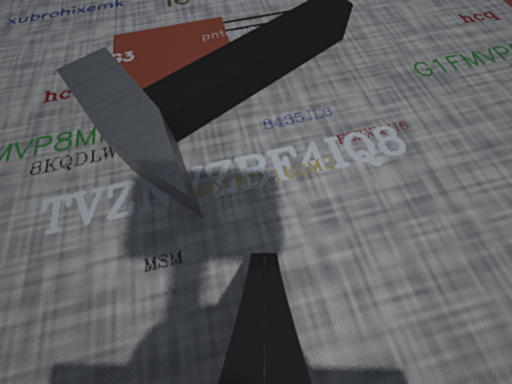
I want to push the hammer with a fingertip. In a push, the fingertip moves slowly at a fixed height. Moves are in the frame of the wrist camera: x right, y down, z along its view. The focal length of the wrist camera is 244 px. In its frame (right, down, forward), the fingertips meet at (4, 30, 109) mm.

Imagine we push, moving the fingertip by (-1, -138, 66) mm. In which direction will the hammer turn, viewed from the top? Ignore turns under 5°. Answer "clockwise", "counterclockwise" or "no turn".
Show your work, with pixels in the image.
The push goes from (264, 260) to (259, 41).
In the image, it goes mostly up.
The center of mass is at (142, 116). Projected to the push's height, it's at (149, 128).
The push's line passes right of the center of mass.
Pushing up, right of the center of mass, turns it counterclockwise.
Answer: counterclockwise
